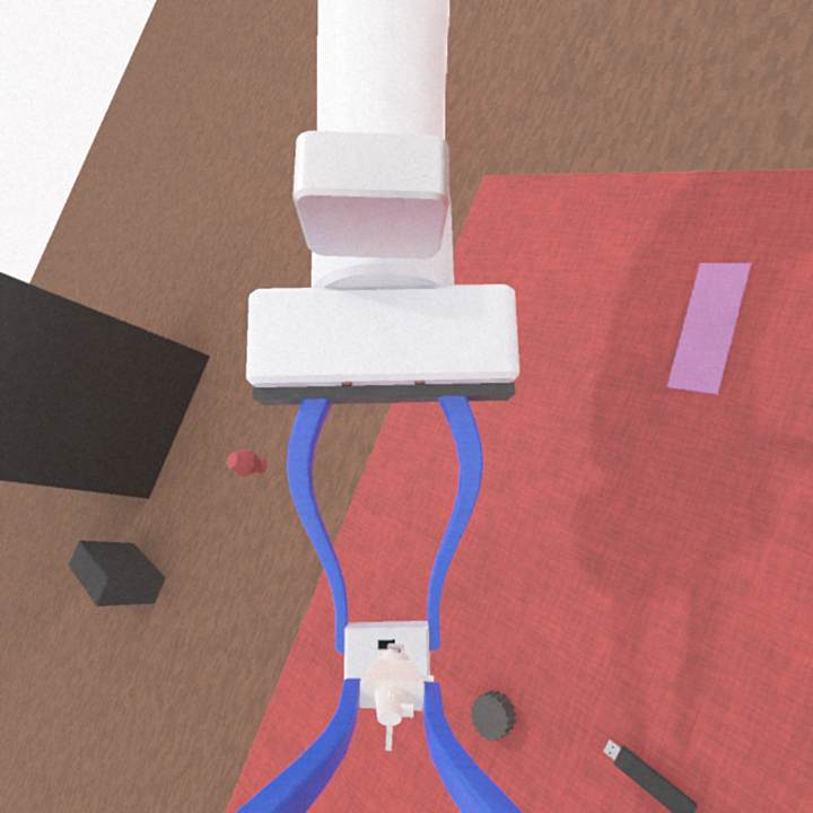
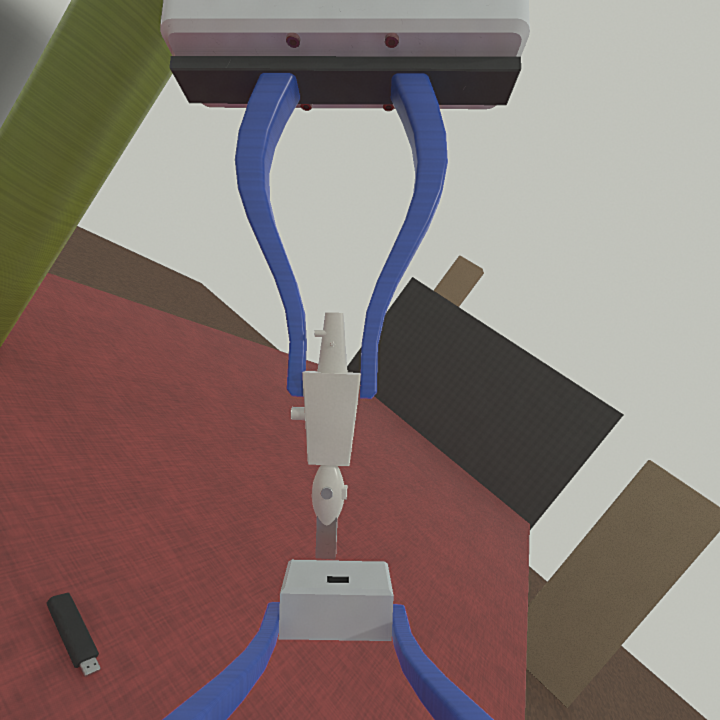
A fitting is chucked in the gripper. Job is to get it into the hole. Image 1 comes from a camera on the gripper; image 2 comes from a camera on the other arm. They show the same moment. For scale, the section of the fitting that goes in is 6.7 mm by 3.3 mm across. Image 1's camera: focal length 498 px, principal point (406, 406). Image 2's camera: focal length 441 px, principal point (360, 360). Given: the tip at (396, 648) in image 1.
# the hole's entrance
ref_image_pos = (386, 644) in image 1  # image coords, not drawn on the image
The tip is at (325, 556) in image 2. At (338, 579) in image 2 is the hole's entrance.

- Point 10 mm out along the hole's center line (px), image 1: (385, 649)
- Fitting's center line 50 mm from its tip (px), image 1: (392, 682)
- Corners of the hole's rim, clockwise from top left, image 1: (377, 639), (395, 639), (395, 649), (377, 650)
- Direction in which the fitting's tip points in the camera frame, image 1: [0.00, 0.25, 0.97]
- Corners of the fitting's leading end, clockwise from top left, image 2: (316, 553), (336, 554), (335, 559), (315, 558)
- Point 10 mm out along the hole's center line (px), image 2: (339, 550)
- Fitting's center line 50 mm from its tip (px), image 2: (331, 409)
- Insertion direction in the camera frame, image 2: [-0.04, 1.00, 0.04]
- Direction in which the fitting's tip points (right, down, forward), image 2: [-0.04, 1.00, 0.04]
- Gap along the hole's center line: 7.9 mm
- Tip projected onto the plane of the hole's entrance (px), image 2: (325, 579)
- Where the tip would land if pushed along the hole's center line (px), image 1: (396, 644)
